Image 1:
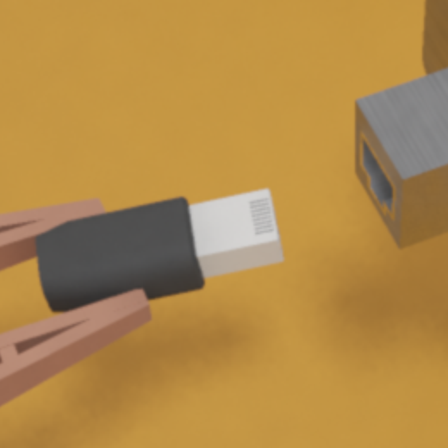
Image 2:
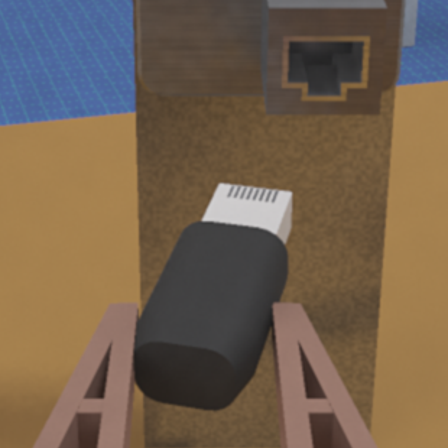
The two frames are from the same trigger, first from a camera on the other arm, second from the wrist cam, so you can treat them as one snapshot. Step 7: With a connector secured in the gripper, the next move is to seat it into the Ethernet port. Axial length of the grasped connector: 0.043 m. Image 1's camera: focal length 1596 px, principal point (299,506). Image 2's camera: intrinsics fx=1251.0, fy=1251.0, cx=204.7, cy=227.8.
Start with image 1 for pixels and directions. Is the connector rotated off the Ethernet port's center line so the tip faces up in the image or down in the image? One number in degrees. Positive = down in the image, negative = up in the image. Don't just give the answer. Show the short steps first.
Tip at (276,224)
30 mm back along its center line: (115,259)
If it were straight, that would be at (121,280)
The difference has a component of 21.9 px up in the image
At about 5.66 px/mm, that's 21.9 / 5.66 = 3.9 mm
Its tail end leans asin(3.9 / 30) = 7° that way, so its tip points down in the image
Final answer: 7
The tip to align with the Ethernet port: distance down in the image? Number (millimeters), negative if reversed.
-2.1
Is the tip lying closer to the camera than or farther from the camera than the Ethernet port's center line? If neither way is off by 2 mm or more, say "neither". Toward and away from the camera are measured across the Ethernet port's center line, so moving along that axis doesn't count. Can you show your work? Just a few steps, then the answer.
Image 1: tip at (276,224), Ethernet port at (377,175)
Image 2: tip at (255,204), Ethernet port at (325,62)
Let g be the gap along the axis, d the offset away from image 1's camera, and s the offset downward in image 1
s ≈ 2.1 mm
In image 1 it looks 20.0 mm out along the axis: 0.96 g + 0.28 d = 20.0
In image 2 it looks -16.2 mm across the axis (right is positive): -0.8 d + 0.59 s = -16.2
Solving: g = 14.5 mm, d = 21.8 mm
Final answer: Farther
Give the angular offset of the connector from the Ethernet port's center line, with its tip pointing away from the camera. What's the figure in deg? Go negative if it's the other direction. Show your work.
If it were straight, the connector would be seen about 78° from end-on
It's seen about 92° from end-on
Its tail end leans 92 - 78 = 14° farther from the camera, so its tip points closer to the camera
Final answer: -14
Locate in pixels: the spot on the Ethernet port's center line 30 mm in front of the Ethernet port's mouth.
(212,234)
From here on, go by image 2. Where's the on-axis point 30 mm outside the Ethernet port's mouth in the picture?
(343,133)
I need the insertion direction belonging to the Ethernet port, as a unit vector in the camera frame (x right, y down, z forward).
[0.00, -0.45, 0.89]
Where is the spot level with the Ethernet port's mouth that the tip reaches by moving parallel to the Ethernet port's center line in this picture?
(252,167)
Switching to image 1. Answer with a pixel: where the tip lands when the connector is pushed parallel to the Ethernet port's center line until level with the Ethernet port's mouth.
(349,198)
